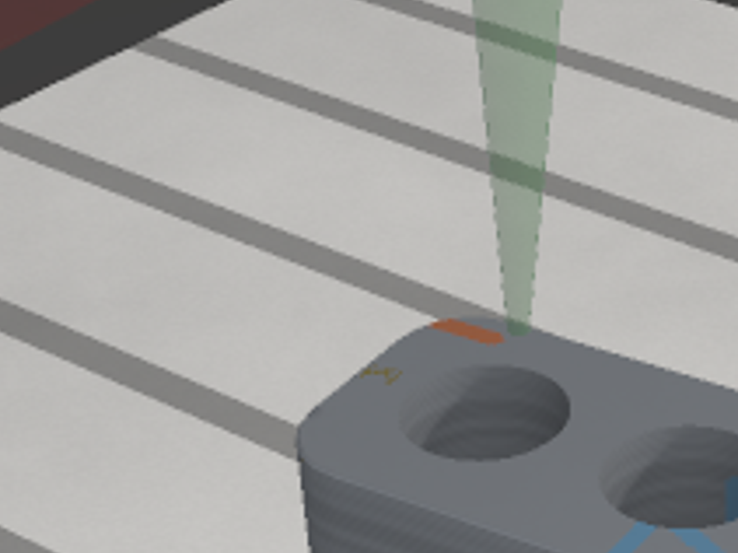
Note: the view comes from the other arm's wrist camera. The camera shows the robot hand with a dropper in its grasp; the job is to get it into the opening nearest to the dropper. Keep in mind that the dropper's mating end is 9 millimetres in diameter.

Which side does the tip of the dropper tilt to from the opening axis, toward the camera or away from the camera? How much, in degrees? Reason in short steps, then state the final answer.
If it were straight, the dropper would be seen about 58° from end-on
It's seen about 63° from end-on
Its upper end leans 63 - 58 = 5° away from the camera, so its tip points toward the camera
Final answer: Toward, 5 degrees
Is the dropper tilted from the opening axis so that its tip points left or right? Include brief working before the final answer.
Tip at [518, 330]
20 mm back along its center line: [517, 102]
If it were straight, that would be at [504, 111]
The difference has a component of 13.5 px right
At about 13.0 px/mm, that's 13.5 / 13.0 = 1.0 mm
Its upper end leans asin(1.0 / 20) = 3° that way, so its tip points left
Final answer: Left
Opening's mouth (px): [484, 411]
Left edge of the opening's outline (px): [398, 417]
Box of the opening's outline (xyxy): [398, 365, 570, 460]
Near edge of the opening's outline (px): [487, 460]
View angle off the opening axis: 56 degrees
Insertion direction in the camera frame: [-0.02, 0.83, 0.55]
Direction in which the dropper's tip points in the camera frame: [-0.06, 0.88, 0.47]
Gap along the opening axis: 8.2 mm
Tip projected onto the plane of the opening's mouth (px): [523, 413]
